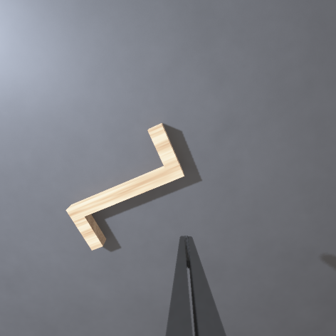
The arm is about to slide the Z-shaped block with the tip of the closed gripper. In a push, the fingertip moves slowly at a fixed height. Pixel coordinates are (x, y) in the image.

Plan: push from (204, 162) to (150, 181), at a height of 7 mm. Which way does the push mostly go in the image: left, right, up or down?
left

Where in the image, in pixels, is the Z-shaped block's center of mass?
(124, 191)

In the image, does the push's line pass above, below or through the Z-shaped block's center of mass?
Through it

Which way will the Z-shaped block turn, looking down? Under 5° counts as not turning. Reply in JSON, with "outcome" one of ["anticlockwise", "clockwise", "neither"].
{"outcome": "neither"}
